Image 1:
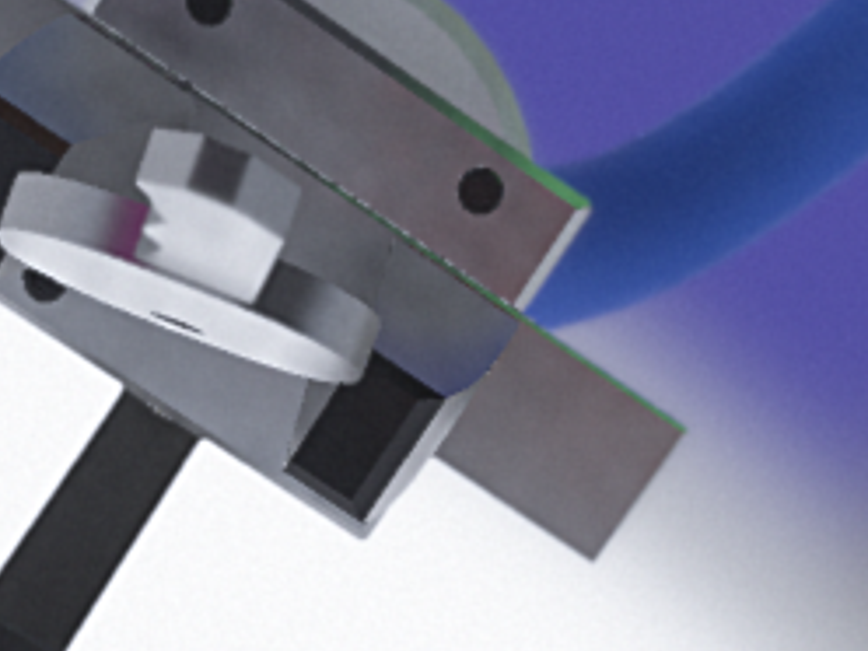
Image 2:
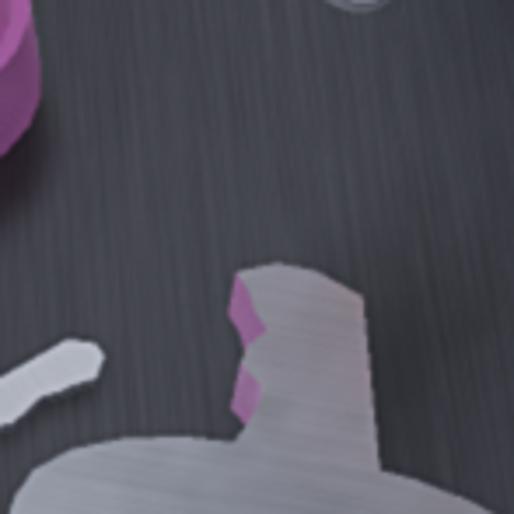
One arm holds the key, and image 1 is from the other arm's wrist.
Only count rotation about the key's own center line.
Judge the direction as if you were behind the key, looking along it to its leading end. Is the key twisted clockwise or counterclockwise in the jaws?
Clockwise
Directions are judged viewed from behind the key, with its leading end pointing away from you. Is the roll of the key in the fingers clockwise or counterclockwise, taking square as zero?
Clockwise
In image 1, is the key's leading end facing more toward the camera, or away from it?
Toward
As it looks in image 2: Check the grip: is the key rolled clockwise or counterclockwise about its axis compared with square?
Clockwise
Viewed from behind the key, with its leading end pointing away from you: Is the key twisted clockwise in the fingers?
Yes
